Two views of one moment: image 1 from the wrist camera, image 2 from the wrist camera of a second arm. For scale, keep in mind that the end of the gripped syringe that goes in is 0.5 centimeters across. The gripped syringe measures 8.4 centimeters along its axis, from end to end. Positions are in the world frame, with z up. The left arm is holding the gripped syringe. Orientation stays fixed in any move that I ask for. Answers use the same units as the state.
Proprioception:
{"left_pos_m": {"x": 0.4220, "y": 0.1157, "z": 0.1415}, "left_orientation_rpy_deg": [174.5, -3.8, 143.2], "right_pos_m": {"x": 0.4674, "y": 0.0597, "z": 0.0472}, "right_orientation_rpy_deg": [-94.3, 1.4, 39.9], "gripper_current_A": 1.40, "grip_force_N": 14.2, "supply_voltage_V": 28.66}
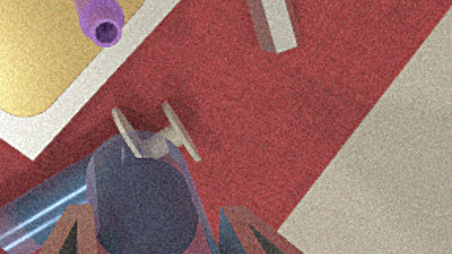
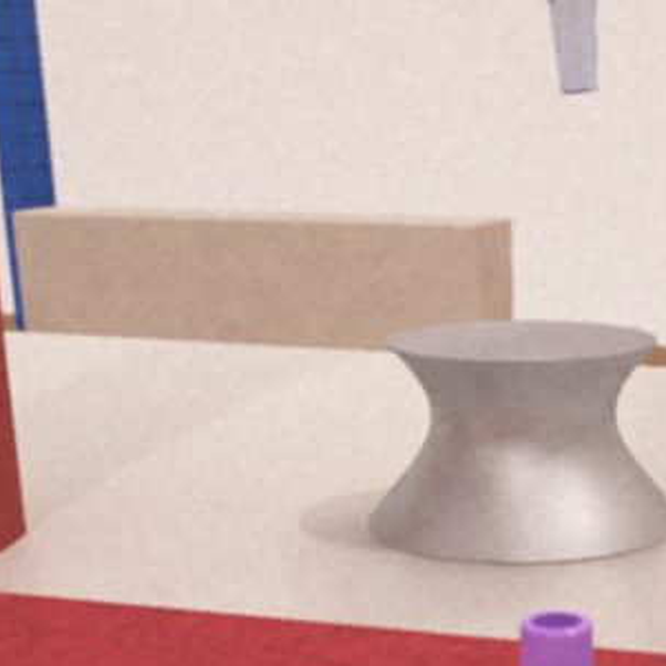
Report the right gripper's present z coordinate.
0.0472 m
